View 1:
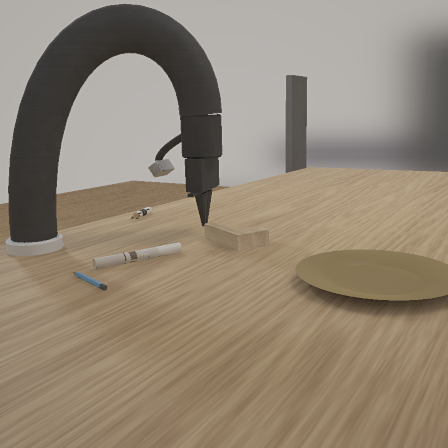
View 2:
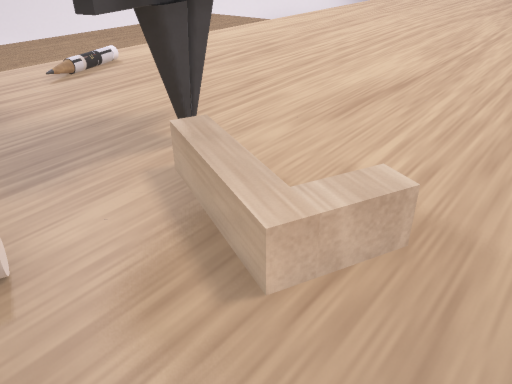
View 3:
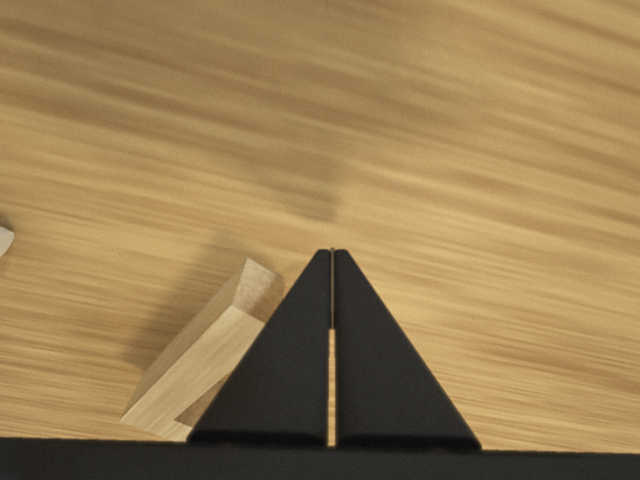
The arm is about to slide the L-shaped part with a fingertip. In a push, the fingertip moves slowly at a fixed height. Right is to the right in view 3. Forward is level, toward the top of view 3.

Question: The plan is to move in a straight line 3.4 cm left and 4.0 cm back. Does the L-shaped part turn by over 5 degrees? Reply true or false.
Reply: false
